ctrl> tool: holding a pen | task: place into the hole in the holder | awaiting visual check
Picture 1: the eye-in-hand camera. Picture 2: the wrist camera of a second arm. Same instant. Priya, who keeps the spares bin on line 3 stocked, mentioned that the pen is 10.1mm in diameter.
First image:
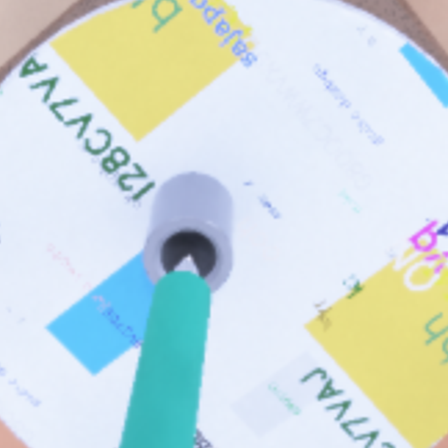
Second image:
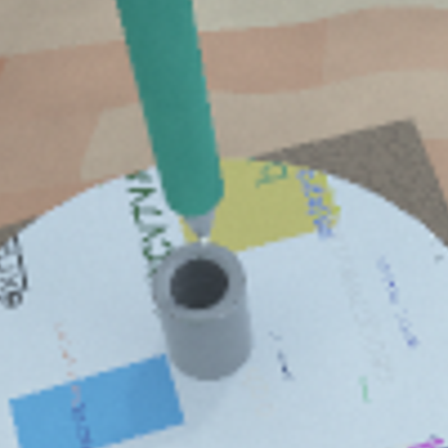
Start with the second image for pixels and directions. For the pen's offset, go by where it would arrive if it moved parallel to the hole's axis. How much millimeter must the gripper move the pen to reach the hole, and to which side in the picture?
2.5 mm to the left

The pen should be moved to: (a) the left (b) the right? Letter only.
a

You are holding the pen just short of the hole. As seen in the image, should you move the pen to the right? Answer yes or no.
No

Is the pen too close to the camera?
No.

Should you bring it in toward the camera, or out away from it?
In toward the camera
